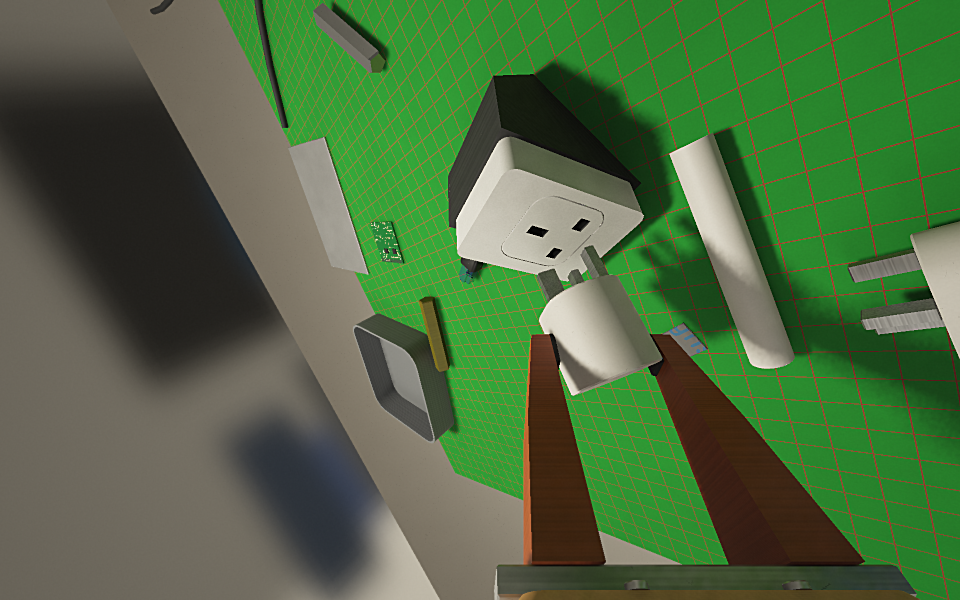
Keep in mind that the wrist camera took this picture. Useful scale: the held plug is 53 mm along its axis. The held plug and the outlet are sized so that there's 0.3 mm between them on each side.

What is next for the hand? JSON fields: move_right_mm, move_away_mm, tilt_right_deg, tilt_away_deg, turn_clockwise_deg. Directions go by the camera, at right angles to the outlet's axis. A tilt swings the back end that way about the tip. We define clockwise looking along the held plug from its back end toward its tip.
{"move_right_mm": -1.0, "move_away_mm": -0.9, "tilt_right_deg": -12, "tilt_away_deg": -14, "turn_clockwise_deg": 25}
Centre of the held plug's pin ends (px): [560, 267]
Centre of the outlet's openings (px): [550, 235]
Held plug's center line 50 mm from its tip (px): [610, 371]
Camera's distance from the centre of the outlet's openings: 17.9 cm
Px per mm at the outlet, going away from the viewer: 1.3
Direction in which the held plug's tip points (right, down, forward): [-0.34, -0.88, 0.35]
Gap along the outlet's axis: 19 mm
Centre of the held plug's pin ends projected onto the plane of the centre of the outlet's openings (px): [553, 236]
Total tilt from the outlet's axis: 19°
